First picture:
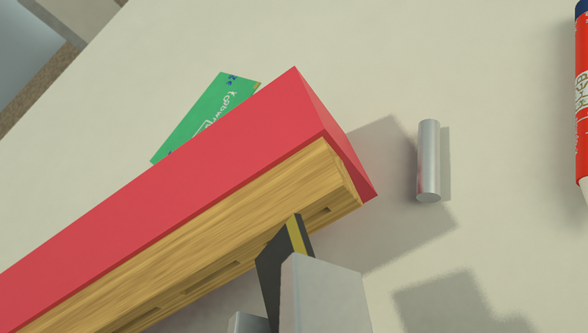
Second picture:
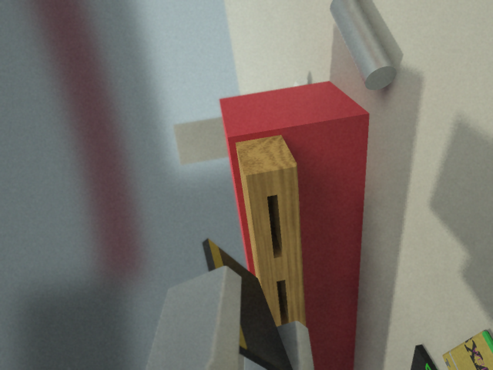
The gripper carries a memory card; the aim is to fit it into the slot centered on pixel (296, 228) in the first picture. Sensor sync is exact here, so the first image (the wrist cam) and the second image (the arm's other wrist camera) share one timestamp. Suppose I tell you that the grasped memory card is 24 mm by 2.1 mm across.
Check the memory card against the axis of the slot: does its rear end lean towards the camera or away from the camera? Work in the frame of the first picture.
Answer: away
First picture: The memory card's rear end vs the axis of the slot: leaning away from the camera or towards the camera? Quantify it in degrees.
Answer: away, 7°
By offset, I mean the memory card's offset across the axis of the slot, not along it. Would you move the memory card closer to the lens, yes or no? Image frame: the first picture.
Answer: No
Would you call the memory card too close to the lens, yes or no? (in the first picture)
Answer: Yes
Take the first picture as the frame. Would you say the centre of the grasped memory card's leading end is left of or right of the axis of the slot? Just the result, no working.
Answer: left
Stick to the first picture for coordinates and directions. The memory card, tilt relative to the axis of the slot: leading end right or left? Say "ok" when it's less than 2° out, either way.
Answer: ok
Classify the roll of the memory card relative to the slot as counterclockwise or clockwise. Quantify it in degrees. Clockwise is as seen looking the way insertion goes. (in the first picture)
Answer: counterclockwise, 30°
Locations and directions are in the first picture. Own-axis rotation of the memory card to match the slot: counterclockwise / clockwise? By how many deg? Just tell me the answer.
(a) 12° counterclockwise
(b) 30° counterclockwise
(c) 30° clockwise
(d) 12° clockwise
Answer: c
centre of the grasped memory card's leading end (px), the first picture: [275, 237]
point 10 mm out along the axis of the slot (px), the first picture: [304, 254]
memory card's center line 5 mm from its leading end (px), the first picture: [280, 254]
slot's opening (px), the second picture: [275, 228]
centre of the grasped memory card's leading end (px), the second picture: [231, 261]
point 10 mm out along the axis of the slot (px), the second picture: [282, 249]
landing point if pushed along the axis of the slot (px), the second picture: [228, 238]
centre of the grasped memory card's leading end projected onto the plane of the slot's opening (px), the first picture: [268, 208]
